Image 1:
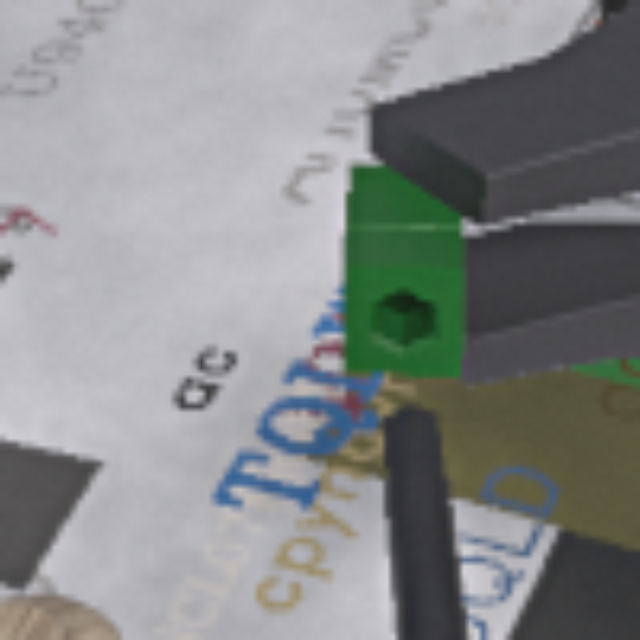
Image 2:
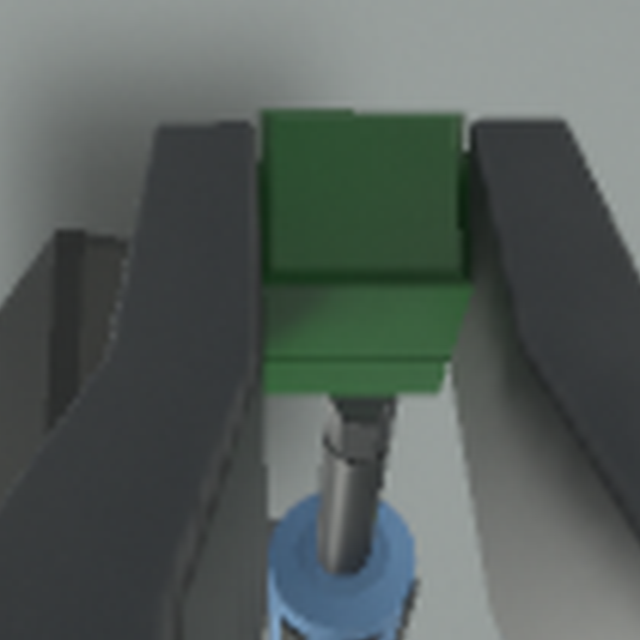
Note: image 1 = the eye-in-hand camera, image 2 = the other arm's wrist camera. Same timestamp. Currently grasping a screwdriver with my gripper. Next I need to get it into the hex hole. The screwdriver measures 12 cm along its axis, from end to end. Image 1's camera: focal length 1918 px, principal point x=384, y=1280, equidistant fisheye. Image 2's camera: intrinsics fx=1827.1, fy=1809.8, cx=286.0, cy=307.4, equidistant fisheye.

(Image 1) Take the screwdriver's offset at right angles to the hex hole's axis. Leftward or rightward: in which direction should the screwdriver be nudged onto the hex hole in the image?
Leftward
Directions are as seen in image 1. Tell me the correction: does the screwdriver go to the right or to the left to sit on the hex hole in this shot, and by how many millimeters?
To the left, 0.9 millimeters
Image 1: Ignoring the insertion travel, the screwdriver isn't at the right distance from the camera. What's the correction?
Bring it closer to the camera.
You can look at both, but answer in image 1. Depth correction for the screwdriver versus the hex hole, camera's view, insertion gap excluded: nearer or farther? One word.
nearer
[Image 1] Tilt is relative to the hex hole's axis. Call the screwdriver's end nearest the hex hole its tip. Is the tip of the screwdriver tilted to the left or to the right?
The tip is tilted to the left.
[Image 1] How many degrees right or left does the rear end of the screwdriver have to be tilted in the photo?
4° left.
